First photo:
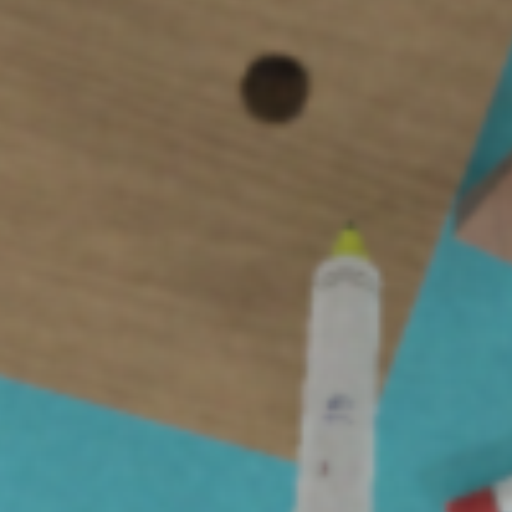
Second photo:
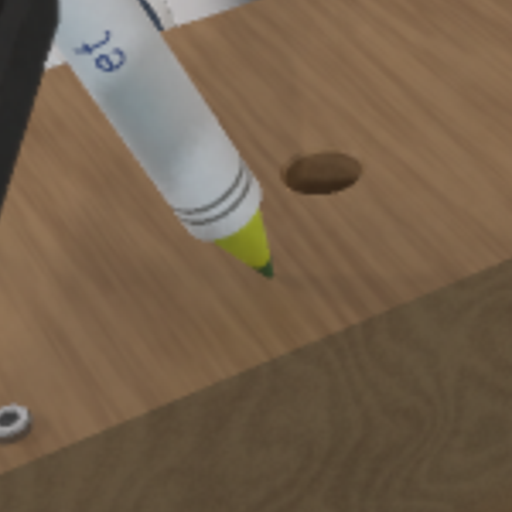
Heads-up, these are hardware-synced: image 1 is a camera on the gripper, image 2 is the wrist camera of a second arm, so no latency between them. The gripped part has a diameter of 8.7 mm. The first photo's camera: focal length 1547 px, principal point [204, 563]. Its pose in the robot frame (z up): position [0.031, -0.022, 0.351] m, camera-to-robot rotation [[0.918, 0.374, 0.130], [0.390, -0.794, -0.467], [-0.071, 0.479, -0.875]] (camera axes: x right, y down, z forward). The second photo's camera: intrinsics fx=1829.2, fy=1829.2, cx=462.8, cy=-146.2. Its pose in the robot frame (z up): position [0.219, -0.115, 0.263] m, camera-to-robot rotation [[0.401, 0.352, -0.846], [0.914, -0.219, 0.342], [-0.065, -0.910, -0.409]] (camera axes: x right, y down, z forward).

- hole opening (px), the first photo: [275, 89]
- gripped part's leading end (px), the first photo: [350, 222]
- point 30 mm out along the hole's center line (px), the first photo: [266, 144]
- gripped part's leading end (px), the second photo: [270, 275]
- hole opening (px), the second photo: [322, 170]
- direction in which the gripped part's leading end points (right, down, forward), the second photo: [0.34, 0.72, 0.60]
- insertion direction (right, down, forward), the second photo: [0.07, 0.91, 0.41]
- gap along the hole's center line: 0.3 mm
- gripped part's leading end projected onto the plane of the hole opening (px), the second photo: [270, 277]
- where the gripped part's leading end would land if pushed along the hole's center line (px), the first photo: [350, 222]
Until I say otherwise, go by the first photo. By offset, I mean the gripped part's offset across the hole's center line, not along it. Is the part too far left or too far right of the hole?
right
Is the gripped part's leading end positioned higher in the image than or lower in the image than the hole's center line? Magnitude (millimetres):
lower, 17.6 mm
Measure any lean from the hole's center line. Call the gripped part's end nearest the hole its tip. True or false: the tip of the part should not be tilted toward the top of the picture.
True
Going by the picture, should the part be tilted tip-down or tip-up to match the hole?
tip-down
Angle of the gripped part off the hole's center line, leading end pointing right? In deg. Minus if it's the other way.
2
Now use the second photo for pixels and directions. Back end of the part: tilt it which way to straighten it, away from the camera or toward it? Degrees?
Away from the camera, 12°
